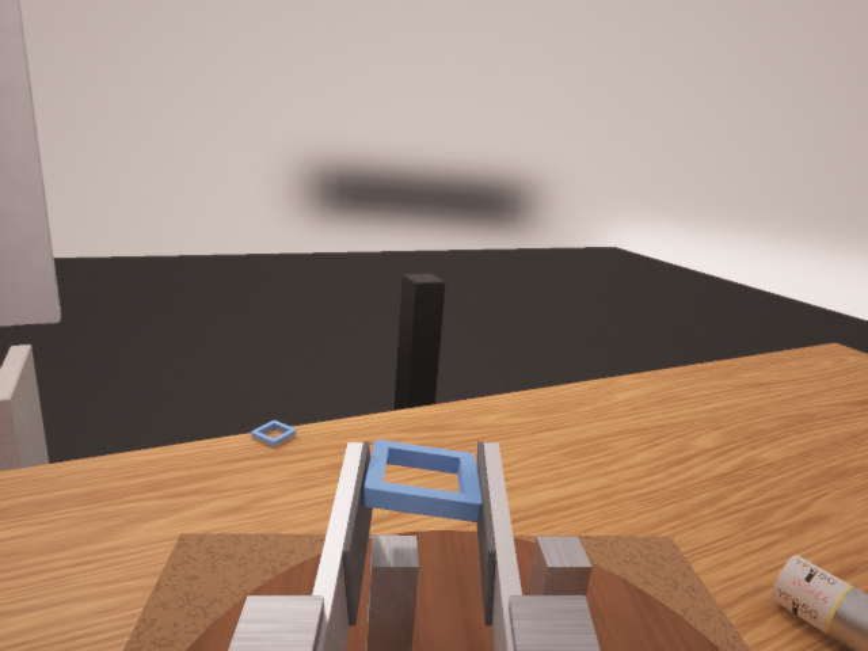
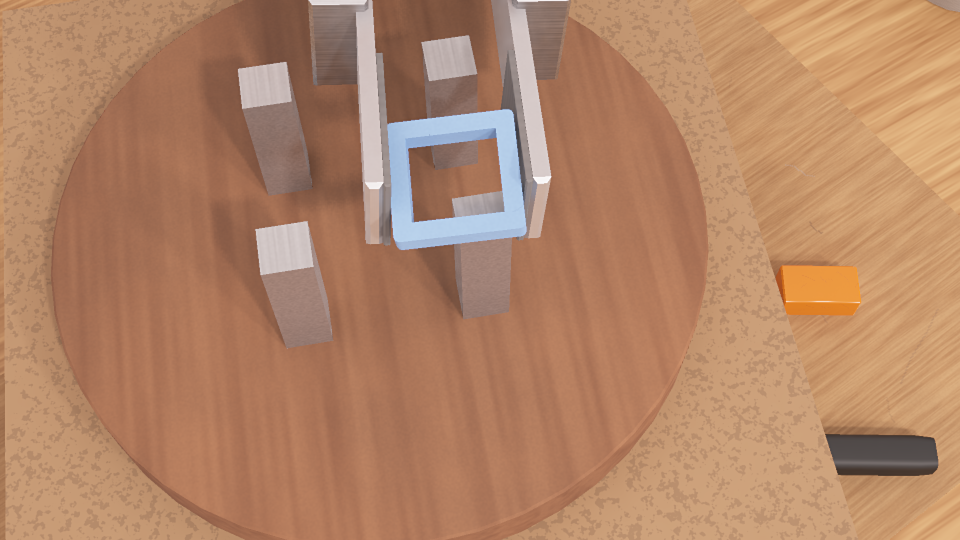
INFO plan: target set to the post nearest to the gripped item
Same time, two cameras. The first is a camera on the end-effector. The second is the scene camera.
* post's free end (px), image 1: [394, 550]
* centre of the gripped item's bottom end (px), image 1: [421, 486]
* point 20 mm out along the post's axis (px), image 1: [399, 487]
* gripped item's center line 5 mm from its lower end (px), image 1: [424, 469]
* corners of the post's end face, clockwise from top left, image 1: [372, 535], [416, 535], [418, 566], [371, 566]
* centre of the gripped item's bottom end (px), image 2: [456, 183]
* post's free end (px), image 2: [481, 216]
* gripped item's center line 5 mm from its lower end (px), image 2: [454, 174]
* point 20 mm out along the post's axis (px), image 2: [481, 172]
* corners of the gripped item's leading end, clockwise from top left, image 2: [388, 133], [513, 118], [527, 236], [397, 251]
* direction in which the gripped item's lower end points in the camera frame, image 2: [0.08, 0.34, 0.94]
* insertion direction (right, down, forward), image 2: [0.00, 0.45, 0.89]
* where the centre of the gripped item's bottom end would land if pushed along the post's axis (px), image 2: [458, 225]
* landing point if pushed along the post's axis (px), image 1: [416, 546]
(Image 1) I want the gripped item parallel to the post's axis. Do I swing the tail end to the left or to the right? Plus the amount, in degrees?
left, 5 deg
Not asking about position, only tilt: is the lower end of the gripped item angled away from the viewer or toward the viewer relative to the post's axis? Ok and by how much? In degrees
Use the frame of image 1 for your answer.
toward, 7 deg
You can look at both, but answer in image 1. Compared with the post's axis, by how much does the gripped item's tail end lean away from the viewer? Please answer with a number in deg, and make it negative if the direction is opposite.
7
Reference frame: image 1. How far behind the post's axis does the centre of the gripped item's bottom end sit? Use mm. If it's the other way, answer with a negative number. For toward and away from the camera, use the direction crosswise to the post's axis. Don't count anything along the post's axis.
2.0
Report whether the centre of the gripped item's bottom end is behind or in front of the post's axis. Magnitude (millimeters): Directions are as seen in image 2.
in front, 2.3 mm
